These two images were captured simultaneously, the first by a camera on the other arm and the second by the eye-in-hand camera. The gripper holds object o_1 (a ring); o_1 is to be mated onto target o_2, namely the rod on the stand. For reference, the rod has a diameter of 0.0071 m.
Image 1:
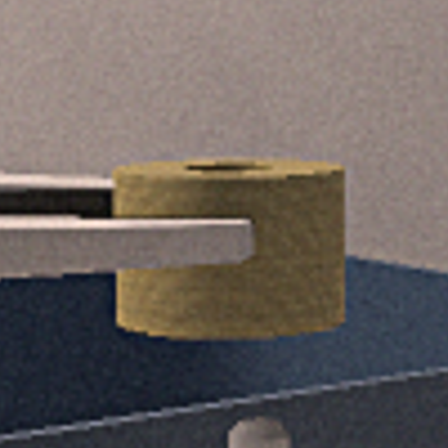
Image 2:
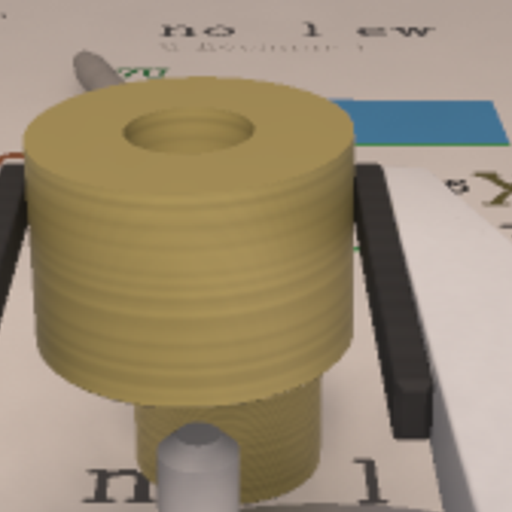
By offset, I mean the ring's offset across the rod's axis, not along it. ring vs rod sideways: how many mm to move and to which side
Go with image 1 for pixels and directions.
2.9 mm, right
